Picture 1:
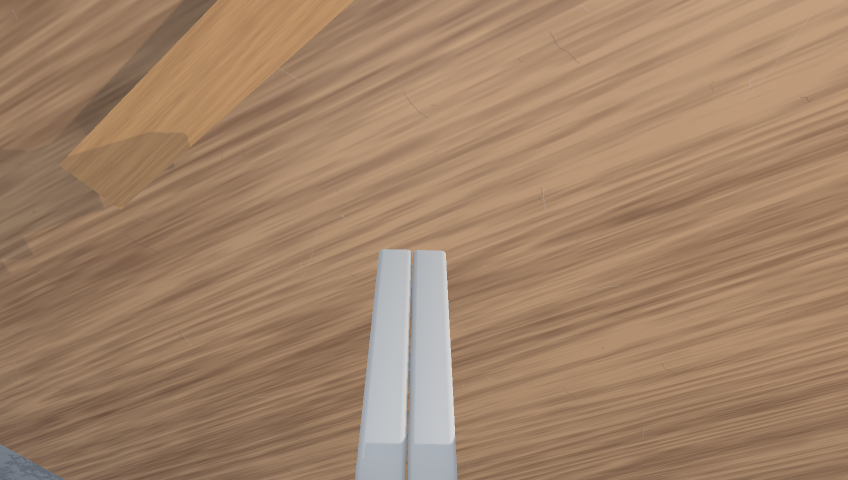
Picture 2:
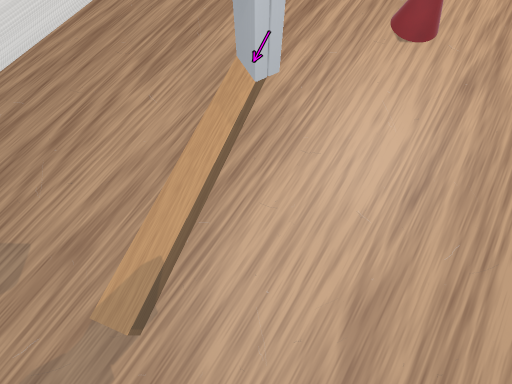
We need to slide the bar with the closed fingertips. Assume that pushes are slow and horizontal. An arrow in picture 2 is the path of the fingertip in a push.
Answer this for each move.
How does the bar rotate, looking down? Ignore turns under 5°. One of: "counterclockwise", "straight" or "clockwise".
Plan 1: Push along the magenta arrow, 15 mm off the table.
straight
